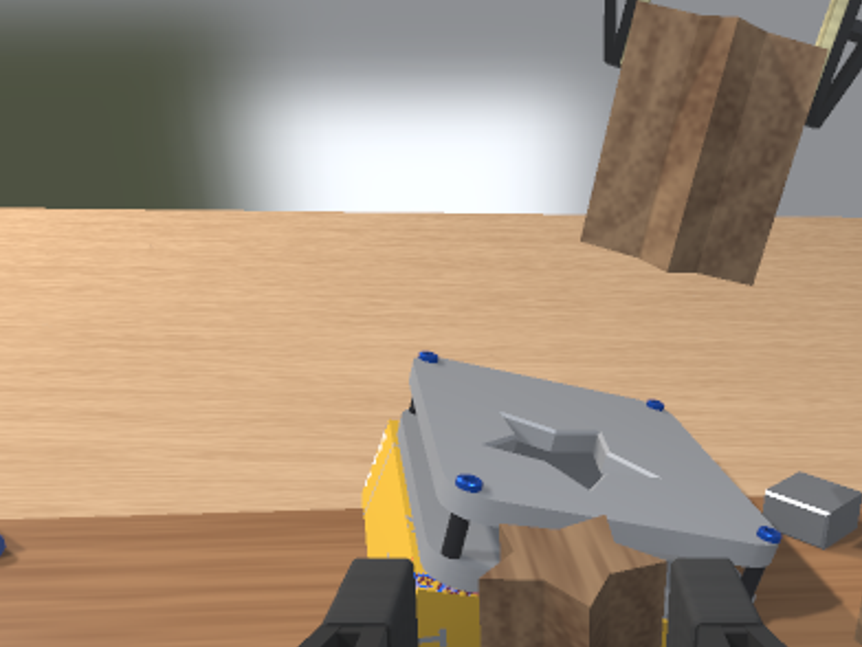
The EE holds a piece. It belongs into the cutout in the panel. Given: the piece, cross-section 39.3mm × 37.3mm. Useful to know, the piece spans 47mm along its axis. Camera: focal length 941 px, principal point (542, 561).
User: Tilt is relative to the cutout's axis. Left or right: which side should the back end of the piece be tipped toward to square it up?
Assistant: Right

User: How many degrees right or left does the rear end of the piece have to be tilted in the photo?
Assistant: 2.5° right.

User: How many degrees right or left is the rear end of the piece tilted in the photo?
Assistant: 2.5° left.

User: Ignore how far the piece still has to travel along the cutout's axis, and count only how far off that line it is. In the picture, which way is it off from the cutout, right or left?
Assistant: right

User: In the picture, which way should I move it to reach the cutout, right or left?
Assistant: left

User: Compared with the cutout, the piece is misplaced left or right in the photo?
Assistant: Right

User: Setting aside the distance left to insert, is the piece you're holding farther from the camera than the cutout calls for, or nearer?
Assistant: Nearer
